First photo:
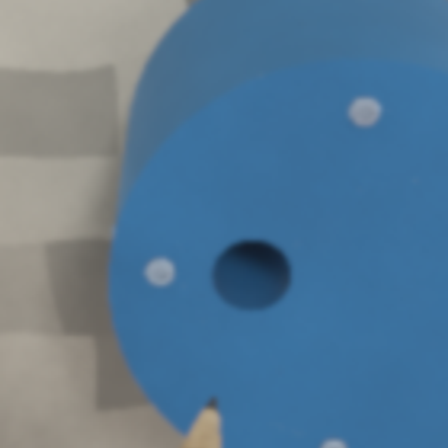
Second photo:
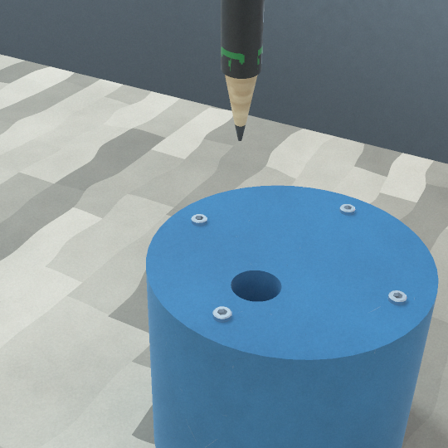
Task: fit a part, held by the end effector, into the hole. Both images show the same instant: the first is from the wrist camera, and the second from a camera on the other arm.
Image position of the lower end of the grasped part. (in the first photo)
x=213, y=398
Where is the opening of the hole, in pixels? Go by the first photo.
x=251, y=275
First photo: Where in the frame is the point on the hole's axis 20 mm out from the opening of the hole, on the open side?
x=256, y=339
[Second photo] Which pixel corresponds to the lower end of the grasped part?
x=239, y=140
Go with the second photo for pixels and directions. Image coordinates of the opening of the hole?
x=256, y=285
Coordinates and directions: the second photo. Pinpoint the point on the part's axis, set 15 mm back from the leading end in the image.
x=241, y=74
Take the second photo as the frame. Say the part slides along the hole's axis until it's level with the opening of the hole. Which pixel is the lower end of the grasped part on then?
x=234, y=295
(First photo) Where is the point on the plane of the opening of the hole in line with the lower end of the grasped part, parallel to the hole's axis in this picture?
x=211, y=261
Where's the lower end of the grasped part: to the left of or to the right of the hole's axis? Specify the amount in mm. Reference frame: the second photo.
5 mm left
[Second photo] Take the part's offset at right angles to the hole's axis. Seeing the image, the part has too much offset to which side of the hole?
The left
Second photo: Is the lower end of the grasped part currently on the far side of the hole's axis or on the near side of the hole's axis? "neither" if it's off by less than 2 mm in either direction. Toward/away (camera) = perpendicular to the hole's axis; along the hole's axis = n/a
near side
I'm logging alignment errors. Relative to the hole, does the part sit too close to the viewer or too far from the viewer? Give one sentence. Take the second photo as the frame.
It sits too close to the viewer.
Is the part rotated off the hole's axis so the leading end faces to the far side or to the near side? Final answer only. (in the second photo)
far side
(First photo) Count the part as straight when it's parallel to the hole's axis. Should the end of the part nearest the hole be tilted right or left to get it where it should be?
left
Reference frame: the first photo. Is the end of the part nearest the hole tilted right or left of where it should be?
right
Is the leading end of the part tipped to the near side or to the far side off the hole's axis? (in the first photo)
near side
